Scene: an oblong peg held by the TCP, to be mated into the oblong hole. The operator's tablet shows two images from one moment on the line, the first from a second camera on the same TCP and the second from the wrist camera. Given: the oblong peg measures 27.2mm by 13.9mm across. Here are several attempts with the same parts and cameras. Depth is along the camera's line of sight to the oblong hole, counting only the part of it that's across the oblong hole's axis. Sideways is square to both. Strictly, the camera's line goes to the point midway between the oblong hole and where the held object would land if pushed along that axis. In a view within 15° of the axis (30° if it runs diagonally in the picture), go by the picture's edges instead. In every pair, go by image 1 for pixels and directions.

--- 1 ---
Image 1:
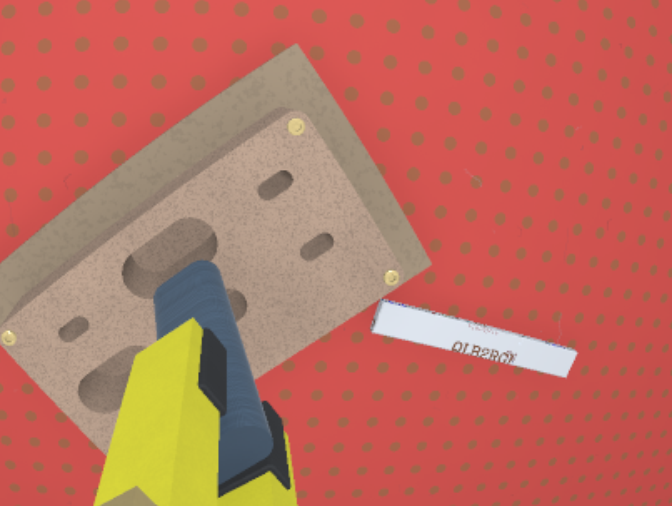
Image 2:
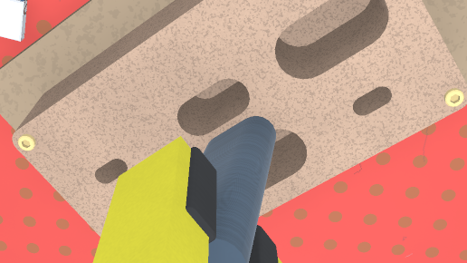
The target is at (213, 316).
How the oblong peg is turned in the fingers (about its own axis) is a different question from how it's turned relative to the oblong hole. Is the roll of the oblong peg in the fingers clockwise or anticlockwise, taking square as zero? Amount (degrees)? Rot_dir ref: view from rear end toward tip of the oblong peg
0°
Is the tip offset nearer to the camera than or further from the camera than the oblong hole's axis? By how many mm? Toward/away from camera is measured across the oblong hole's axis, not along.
nearer, 13 mm
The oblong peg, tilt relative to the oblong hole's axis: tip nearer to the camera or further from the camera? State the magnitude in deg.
nearer, 8°
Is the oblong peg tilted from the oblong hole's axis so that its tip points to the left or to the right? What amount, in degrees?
left, 6°
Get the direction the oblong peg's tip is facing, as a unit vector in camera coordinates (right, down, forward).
[-0.15, -0.56, 0.82]

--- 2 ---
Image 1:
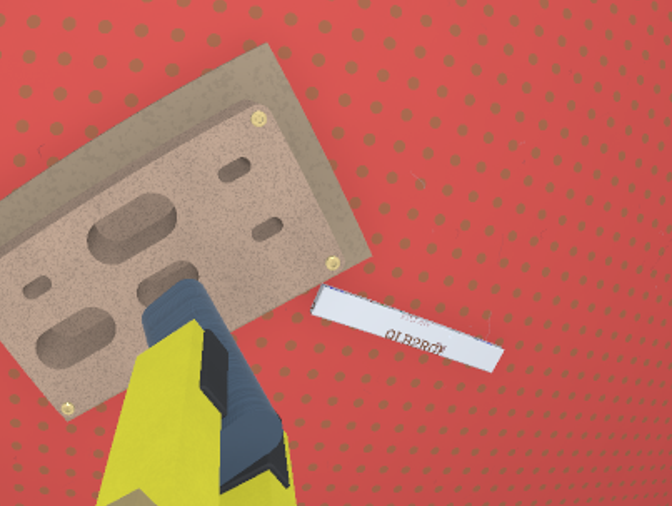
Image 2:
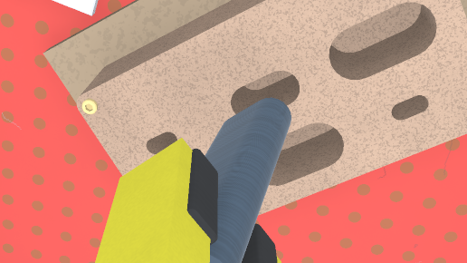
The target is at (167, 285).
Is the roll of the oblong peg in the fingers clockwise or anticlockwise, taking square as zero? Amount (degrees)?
anticlockwise, 2°
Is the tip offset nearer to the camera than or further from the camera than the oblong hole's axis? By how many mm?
nearer, 1 mm
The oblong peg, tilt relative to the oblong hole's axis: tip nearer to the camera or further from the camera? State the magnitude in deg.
0°
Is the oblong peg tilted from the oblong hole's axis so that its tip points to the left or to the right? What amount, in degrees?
left, 7°
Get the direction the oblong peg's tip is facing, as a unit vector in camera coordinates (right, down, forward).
[-0.24, -0.45, 0.86]

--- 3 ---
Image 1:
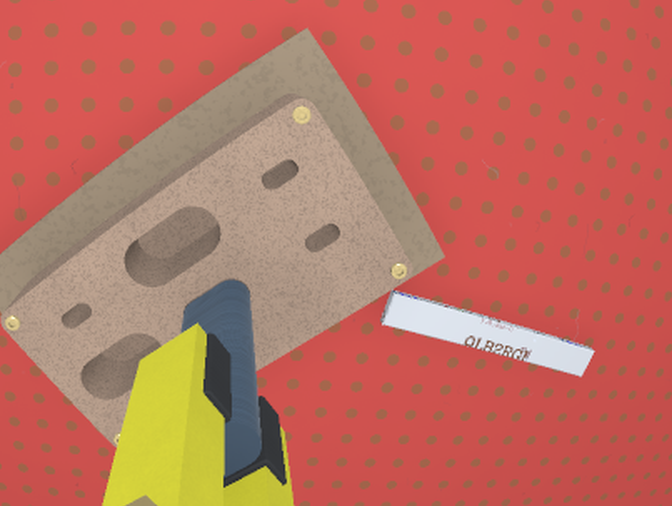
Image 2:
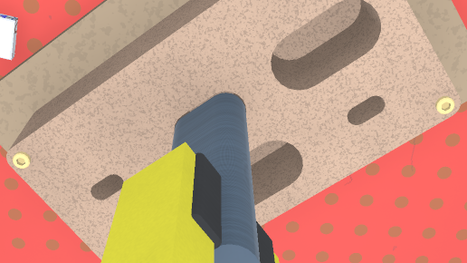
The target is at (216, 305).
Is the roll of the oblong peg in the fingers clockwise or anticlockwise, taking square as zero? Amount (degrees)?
0°
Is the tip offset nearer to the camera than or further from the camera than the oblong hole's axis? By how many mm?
0 mm
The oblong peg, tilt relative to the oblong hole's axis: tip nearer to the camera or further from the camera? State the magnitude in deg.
0°
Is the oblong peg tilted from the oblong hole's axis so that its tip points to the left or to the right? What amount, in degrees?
0°
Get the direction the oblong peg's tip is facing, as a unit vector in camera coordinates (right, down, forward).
[0.00, -0.47, 0.88]

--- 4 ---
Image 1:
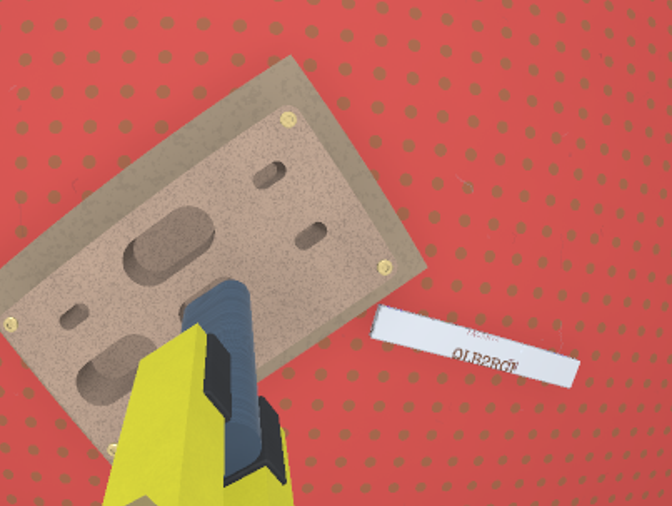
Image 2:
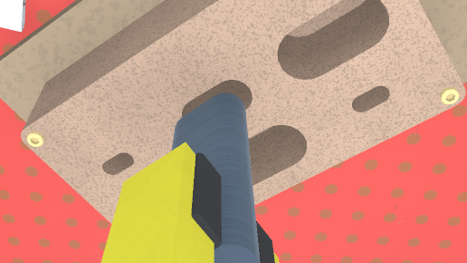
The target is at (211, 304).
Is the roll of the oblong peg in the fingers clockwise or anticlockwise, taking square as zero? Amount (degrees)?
0°
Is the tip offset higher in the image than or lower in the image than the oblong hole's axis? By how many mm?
higher, 1 mm
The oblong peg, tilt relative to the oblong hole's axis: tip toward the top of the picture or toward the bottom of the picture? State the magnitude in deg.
up, 10°
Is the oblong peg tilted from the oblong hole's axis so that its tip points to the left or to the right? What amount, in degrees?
right, 2°
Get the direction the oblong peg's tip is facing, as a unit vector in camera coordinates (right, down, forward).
[0.00, -0.47, 0.88]

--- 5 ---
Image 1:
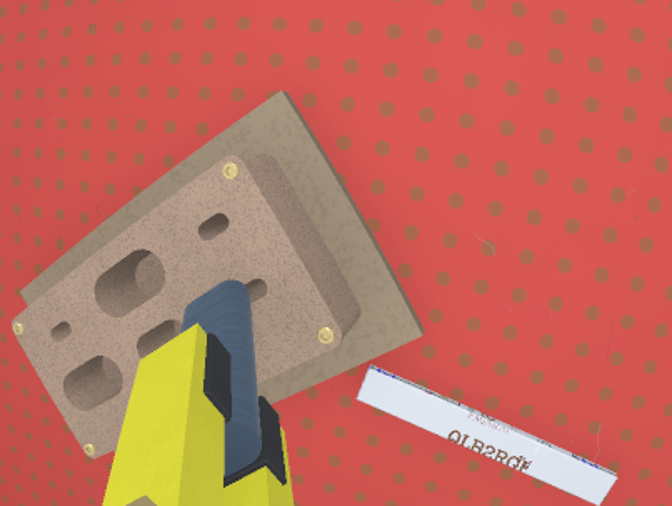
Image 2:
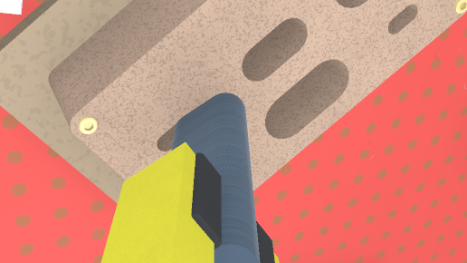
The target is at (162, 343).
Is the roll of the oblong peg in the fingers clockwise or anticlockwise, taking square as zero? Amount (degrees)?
0°
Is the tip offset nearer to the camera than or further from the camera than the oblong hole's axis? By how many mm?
nearer, 33 mm
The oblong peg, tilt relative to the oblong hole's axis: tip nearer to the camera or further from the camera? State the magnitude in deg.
further, 16°
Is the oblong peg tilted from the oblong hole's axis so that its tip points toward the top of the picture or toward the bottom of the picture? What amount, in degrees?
up, 20°
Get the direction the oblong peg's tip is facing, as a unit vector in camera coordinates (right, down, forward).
[0.00, -0.47, 0.88]
